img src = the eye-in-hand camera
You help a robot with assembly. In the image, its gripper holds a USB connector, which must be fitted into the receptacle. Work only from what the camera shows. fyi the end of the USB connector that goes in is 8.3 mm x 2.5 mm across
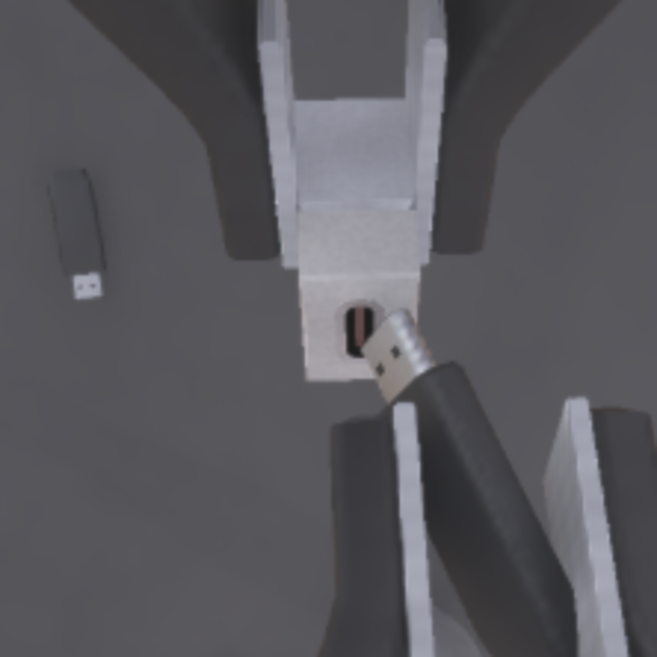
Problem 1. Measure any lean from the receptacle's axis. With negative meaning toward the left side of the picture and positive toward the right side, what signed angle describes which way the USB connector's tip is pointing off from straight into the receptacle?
-21.9°
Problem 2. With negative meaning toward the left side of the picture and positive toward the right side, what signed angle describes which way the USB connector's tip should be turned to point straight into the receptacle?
+21.9°
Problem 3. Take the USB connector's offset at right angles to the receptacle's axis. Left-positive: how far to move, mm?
2.4 mm
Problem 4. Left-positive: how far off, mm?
-2.4 mm
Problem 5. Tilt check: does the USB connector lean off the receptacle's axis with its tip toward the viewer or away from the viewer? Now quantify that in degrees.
18.0 degrees toward
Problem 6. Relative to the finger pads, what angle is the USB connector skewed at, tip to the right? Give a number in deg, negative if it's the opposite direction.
-22.7
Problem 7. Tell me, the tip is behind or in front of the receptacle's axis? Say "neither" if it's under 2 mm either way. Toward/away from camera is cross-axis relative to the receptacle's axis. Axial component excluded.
in front
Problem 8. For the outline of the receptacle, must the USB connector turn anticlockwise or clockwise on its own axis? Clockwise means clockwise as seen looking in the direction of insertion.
anticlockwise
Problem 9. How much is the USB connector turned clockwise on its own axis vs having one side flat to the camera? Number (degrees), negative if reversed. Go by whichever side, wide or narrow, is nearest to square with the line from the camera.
34.9
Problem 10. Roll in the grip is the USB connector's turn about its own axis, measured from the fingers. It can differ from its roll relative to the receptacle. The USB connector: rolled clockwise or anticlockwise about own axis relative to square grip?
clockwise
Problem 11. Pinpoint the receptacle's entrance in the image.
(359, 332)
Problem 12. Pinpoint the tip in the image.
(383, 328)
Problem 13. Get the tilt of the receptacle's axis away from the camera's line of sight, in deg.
53.4
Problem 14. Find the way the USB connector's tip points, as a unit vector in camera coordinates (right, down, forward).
[-0.43, -0.89, 0.13]
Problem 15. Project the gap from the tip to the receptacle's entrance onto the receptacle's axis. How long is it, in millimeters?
1.6 mm
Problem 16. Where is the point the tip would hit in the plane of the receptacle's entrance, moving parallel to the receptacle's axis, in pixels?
(382, 315)
